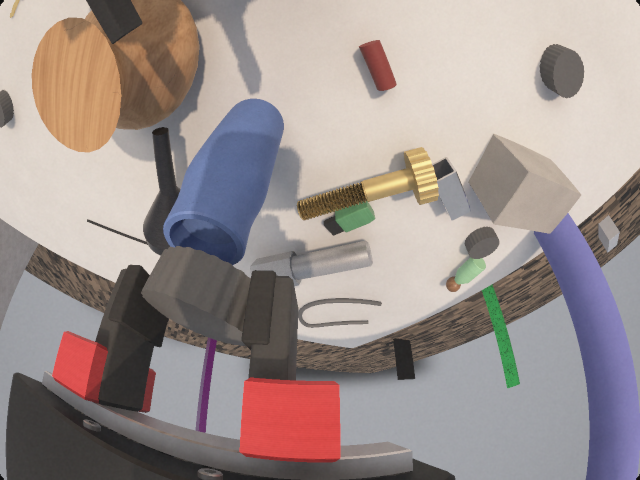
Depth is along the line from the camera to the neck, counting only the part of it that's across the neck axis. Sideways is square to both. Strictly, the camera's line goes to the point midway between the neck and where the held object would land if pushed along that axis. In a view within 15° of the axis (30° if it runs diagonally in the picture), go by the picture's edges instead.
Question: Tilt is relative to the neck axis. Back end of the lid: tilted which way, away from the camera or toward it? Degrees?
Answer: Away from the camera, 6°

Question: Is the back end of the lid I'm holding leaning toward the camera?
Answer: No.

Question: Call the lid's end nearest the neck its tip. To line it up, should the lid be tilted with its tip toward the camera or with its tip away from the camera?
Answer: Tilt it 6° with its tip away from the camera.

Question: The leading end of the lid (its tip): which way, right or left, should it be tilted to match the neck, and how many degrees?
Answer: Left, 8°

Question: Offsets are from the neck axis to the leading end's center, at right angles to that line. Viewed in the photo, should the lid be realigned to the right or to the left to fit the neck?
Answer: Left

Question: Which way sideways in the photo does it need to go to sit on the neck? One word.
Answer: left
